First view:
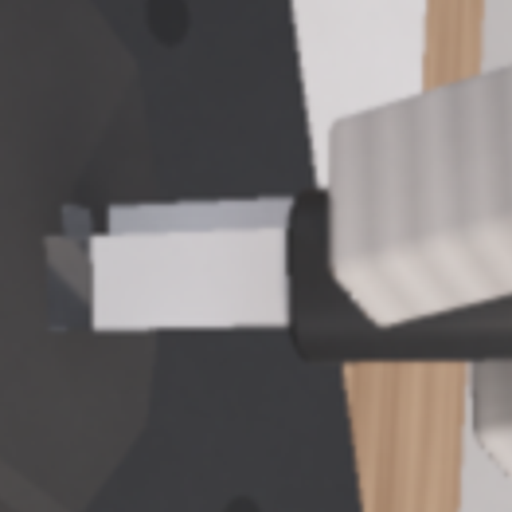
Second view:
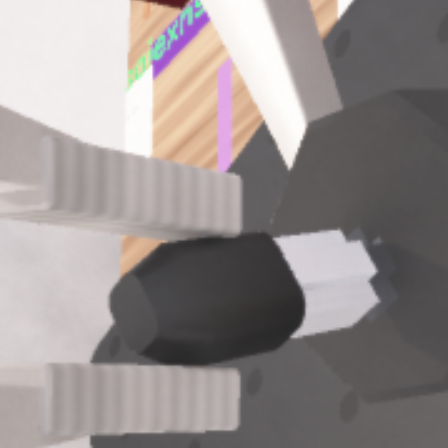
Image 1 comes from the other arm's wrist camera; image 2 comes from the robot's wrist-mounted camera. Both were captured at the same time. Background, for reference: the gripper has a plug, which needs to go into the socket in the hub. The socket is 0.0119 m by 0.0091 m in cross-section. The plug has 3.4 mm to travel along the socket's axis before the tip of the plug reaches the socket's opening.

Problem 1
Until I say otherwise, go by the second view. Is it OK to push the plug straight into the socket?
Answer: Yes. It's lined up and straight, so push it straight in.
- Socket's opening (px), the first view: [79, 283]
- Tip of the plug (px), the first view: [120, 282]
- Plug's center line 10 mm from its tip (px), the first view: [248, 278]
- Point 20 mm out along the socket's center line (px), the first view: [336, 274]
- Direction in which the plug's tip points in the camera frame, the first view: [-0.91, 0.01, 0.40]
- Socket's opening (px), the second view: [364, 274]
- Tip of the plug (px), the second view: [347, 277]
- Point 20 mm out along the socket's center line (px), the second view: [258, 292]
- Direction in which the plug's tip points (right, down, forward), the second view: [0.68, -0.18, 0.71]
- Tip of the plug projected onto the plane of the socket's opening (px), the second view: [363, 274]
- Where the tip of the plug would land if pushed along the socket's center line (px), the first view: [79, 284]
